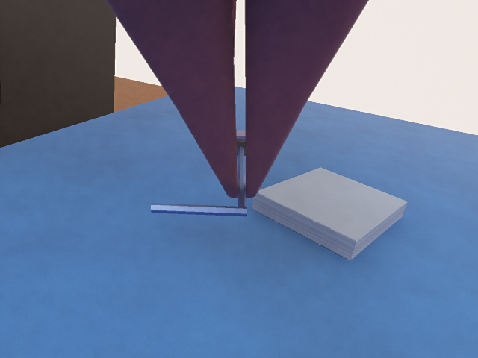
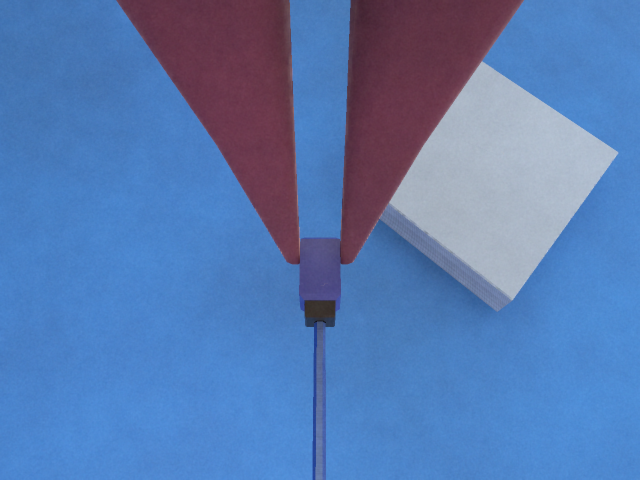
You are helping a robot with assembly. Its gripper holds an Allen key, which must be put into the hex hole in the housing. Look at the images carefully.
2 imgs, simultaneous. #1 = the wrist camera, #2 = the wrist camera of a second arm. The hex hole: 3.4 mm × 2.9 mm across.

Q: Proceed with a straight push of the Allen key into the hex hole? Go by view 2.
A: Yes. It's lined up and straight, so push it straight in.
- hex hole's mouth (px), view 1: (241, 148)
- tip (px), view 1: (241, 148)
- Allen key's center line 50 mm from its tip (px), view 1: (241, 179)
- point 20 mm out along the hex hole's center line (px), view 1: (241, 159)
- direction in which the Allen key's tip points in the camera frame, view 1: [0.00, -0.32, 0.95]
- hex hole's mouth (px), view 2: (320, 322)
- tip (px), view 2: (319, 322)
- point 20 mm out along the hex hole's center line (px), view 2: (320, 398)
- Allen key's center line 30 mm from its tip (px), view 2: (319, 442)
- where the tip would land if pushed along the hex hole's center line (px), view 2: (319, 322)
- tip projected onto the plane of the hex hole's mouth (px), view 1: (241, 148)
